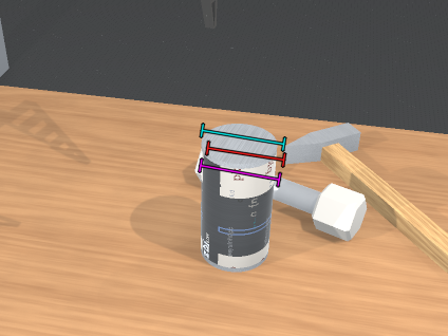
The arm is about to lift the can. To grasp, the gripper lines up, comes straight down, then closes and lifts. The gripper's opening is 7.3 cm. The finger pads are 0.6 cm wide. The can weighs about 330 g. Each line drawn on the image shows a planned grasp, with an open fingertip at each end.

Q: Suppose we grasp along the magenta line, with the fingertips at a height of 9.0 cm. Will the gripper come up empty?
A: No
